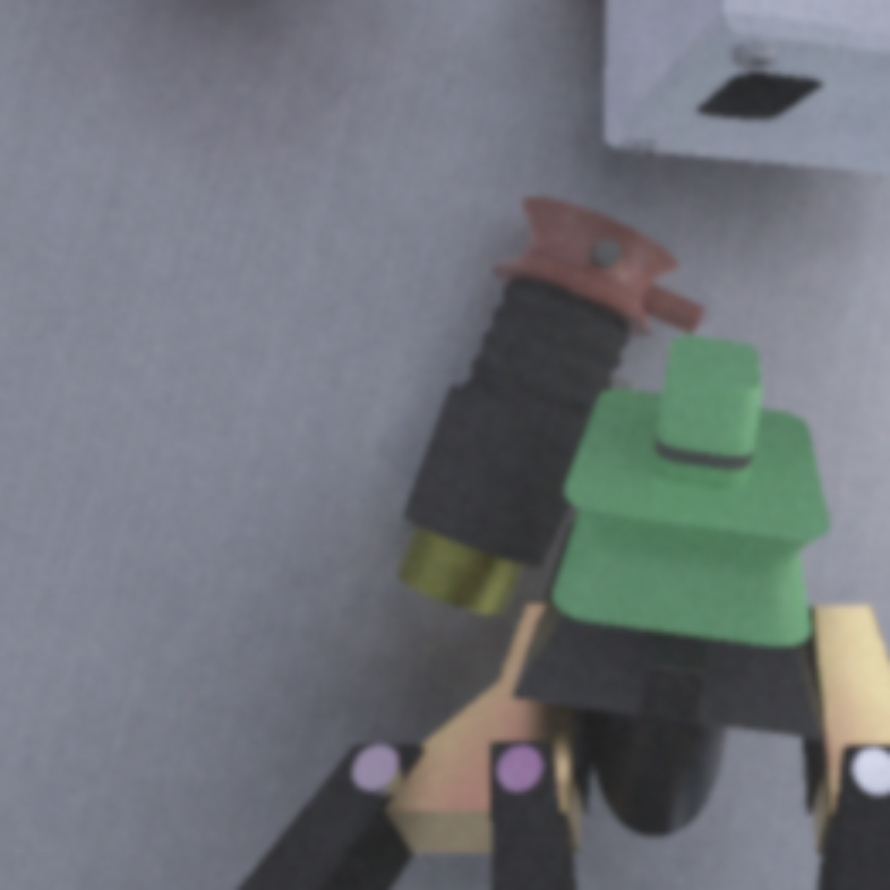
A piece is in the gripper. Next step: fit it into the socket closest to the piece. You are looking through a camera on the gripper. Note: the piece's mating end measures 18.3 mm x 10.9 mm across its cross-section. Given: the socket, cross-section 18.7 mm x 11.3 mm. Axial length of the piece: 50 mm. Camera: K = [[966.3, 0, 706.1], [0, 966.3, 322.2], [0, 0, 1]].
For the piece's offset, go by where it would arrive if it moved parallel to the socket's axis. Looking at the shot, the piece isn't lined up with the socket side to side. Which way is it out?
Left
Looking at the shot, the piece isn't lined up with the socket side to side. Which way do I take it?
Right
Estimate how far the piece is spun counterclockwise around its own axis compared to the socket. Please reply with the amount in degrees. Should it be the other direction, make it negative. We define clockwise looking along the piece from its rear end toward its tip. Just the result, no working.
+19
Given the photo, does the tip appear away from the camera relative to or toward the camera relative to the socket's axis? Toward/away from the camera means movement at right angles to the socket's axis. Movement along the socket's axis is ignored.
Toward
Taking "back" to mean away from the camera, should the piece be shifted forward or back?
back
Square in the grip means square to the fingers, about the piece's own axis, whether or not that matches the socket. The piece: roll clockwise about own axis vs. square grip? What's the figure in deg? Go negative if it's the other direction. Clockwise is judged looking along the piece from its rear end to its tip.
-1
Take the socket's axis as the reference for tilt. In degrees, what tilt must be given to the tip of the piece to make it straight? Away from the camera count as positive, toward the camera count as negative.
+20°
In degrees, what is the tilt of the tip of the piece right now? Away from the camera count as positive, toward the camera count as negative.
-20°
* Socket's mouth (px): (756, 98)
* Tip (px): (715, 359)
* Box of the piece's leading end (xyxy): [666, 332, 762, 391]
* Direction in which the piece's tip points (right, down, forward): [0.14, -0.95, -0.27]
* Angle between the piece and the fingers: 61°
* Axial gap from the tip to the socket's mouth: 3.2 cm
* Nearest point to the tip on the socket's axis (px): (755, 361)
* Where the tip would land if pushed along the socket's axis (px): (717, 90)
